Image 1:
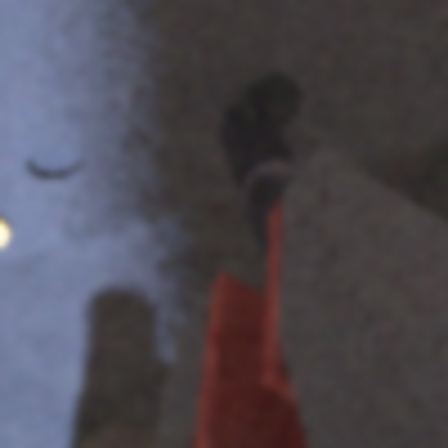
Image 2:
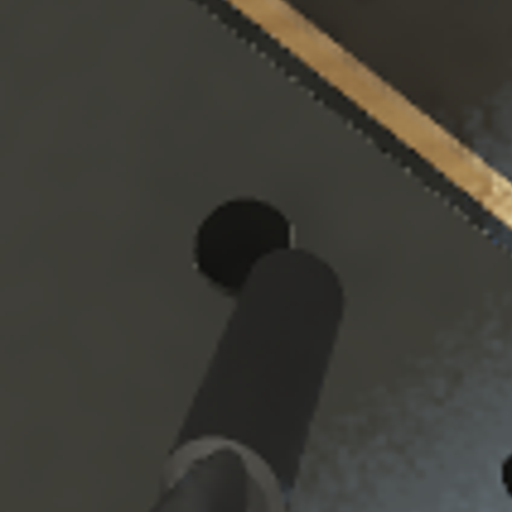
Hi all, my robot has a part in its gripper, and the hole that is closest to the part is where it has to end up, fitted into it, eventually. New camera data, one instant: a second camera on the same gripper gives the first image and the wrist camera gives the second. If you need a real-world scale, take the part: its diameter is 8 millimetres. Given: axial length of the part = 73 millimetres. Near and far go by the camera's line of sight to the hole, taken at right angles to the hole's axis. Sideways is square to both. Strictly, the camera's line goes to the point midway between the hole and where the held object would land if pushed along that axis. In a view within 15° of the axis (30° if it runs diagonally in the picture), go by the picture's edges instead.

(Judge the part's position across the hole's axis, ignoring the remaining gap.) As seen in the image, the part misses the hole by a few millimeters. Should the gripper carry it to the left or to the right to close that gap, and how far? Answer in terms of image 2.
To the left, 2.4 mm
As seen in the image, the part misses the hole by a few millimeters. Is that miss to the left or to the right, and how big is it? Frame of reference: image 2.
To the right, 2.4 mm
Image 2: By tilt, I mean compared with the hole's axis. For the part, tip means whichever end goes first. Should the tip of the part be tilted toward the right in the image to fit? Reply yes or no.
no
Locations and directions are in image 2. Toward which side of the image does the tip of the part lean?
Right
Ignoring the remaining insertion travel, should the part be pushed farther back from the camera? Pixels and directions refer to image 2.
No.
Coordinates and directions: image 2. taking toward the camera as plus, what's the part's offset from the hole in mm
-3.3 mm
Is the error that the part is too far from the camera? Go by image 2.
Yes
